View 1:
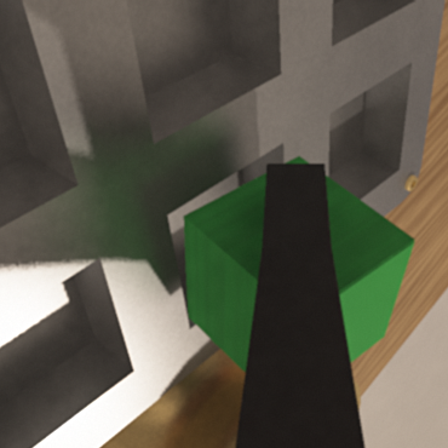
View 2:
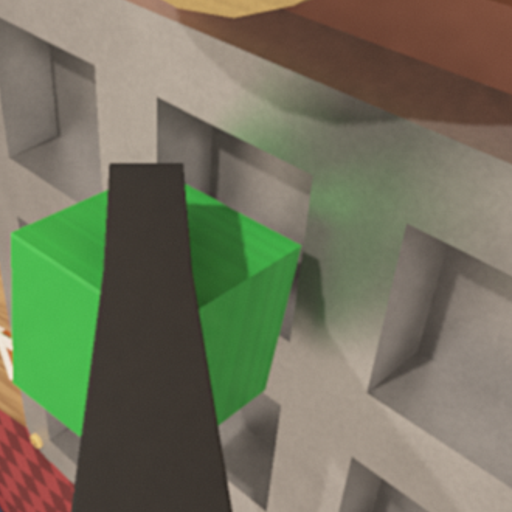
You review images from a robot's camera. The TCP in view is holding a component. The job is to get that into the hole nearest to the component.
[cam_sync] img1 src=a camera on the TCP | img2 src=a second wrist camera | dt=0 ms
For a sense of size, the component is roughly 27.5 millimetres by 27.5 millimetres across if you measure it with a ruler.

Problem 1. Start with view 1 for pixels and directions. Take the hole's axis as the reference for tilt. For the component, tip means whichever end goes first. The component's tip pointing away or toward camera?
toward
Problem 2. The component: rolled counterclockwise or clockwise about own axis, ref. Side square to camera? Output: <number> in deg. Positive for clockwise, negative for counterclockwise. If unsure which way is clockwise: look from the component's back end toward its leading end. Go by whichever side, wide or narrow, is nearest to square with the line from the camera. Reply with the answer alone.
34.6
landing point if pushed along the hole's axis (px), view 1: (219, 224)
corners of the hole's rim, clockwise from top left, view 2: (156, 96), (313, 175), (290, 342), (157, 255)
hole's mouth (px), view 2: (224, 221)
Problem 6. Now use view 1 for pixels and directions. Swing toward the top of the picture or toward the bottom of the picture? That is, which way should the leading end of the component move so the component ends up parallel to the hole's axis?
down
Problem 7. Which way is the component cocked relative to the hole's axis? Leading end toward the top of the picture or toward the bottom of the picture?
up
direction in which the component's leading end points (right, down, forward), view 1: [-0.68, -0.59, 0.43]
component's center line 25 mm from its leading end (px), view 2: (99, 347)
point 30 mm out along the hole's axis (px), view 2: (76, 306)
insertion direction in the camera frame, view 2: [0.74, -0.46, 0.48]
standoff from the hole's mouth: 6 mm
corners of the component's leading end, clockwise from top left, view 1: (182, 214), (297, 154), (286, 255), (187, 316)
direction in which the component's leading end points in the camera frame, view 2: [0.68, -0.41, 0.60]
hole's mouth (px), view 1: (235, 238)
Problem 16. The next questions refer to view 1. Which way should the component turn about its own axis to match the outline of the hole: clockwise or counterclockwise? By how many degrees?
counterclockwise, 1.7°
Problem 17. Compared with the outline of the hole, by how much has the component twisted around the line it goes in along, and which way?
Clockwise, 1.7°.
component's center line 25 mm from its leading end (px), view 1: (331, 313)
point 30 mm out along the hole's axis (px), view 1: (347, 305)
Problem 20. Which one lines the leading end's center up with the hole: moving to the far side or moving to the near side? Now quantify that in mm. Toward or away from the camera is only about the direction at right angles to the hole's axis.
far side, 7 mm
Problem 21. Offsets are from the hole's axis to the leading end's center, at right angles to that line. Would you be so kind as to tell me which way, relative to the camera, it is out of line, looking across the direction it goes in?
Toward the camera
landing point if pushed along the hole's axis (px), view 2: (239, 262)
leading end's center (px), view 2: (213, 279)
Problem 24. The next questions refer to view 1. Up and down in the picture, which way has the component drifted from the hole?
Up
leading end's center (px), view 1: (241, 237)
